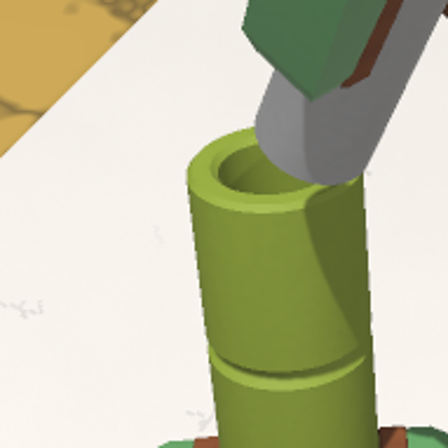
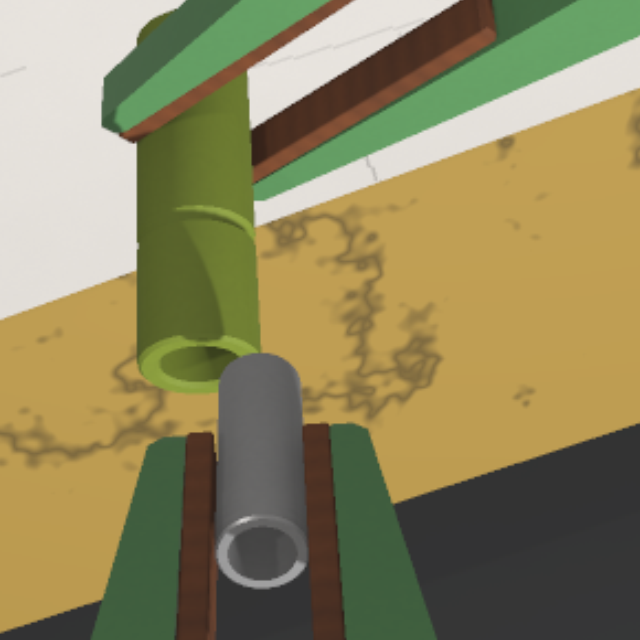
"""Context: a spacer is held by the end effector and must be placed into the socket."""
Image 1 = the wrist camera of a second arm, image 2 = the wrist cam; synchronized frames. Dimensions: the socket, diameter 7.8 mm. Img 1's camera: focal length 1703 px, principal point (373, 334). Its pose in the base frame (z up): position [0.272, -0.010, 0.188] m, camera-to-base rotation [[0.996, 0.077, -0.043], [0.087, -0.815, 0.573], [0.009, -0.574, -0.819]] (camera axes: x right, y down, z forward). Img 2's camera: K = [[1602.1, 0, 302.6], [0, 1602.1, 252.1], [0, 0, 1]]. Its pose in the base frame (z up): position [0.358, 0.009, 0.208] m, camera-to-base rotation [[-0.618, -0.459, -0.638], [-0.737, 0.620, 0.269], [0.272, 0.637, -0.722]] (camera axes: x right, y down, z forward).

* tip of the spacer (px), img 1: (313, 137)
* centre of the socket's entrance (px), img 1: (273, 162)
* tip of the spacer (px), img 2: (259, 387)
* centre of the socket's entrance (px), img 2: (199, 367)
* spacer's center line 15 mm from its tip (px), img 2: (261, 492)
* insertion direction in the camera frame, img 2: [-0.06, -0.85, 0.53]
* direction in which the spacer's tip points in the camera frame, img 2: [-0.03, -0.50, 0.87]
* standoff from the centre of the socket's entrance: 7.7 mm
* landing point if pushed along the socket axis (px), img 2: (256, 312)
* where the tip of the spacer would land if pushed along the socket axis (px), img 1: (321, 245)
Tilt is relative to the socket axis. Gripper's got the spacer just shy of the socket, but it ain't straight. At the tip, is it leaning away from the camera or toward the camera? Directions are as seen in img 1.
Away
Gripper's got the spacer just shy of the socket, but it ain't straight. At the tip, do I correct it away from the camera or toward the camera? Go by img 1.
Toward
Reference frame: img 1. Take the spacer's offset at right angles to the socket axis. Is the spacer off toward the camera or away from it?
toward
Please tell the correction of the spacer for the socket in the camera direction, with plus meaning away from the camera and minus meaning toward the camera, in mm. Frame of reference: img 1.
+11.3 mm
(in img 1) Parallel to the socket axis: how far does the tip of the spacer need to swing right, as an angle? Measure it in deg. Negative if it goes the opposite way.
+19
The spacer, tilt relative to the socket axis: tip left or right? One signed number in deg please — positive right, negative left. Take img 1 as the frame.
-19
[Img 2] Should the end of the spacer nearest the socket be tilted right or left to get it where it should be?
left
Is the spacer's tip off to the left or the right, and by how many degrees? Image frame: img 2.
The right, 2°
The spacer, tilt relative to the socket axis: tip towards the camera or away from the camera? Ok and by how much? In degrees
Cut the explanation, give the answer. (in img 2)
28 degrees away
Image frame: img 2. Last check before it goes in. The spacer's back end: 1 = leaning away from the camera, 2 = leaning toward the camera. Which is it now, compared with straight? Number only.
2
